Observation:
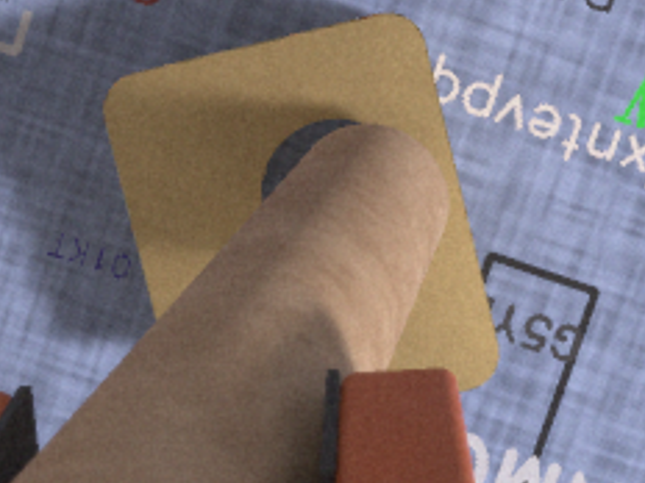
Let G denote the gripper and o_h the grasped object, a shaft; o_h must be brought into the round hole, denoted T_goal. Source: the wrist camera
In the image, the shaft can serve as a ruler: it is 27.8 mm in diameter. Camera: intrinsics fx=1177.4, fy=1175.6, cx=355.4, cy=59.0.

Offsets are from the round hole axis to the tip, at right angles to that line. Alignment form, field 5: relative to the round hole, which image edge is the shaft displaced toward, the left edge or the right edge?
Right edge
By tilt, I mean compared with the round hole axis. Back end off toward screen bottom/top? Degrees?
Toward screen bottom, 8.8°
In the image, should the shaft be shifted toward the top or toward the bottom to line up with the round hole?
Toward the bottom
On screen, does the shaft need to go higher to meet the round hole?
No
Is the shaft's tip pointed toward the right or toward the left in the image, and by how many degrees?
Toward the right, 11.6°
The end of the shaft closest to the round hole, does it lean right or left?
It leans right.
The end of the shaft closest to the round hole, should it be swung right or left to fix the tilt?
It should be swung left.
